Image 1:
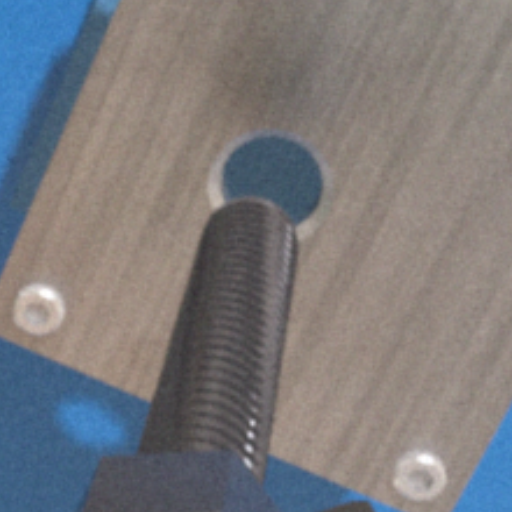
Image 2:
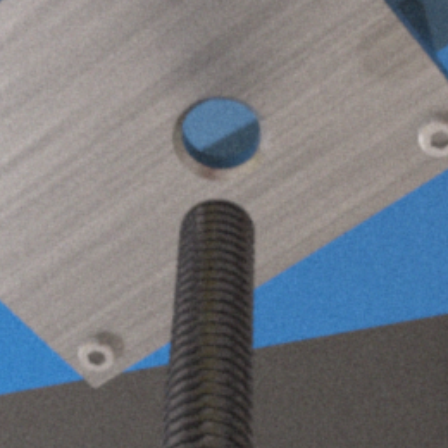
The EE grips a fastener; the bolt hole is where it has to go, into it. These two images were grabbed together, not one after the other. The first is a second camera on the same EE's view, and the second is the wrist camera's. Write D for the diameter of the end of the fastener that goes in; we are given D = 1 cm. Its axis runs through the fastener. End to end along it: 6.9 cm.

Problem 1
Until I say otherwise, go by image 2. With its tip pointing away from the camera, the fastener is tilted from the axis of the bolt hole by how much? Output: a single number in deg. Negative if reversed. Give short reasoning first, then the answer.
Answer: If it were straight, the fastener would be seen about 33° from end-on
It's seen about 36° from end-on
Its tail end leans 36 - 33 = 3° away from the camera, so its tip points toward the camera
Final answer: -3
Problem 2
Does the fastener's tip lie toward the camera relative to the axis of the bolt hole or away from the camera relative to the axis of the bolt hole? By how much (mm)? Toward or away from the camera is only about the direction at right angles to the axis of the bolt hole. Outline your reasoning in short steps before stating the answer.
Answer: Image 2: tip at (217,227), bolt hole at (221,139)
Image 1: tip at (250,240), bolt hole at (271,188)
Let g be the gap along the axis, d the offset away from image 2's camera, and s the offset to the right in image 2
s ≈ 0.1 mm
In image 2 it looks 11.5 mm out along the axis: 0.49 g + 0.87 d = 11.5
In image 1 it looks 5.5 mm out along the axis: 0.37 g - 0.78 d + 0.5 s = 5.5
Solving: g = 19.5 mm, d = 2.3 mm
Final answer: Away, 2.3 mm
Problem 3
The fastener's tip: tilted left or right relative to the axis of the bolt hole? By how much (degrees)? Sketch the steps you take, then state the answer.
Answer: Tip at (217,227)
30 mm back along its center line: (210,383)
If it were straight, that would be at (210,376)
The difference has a component of 0.0 px left
At about 8.97 px/mm, that's 0.0 / 8.97 = 0.0 mm
Its tail end leans asin(0.0 / 30) = 0° that way
Final answer: 0 degrees
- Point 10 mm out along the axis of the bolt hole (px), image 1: (266,223)
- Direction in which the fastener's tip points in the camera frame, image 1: [0.13, -0.25, 0.96]
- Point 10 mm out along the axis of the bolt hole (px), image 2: (219,175)
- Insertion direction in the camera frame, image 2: [0.05, -0.52, 0.85]
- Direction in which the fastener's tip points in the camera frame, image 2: [0.06, -0.55, 0.83]
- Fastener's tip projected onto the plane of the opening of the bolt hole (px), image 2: (221,152)
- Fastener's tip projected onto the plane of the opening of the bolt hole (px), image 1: (261,171)
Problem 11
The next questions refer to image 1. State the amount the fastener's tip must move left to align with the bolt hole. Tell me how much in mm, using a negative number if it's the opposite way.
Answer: -1.3
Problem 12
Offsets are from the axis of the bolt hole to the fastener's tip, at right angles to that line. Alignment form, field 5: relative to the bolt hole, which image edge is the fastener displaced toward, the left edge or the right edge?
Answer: Left edge
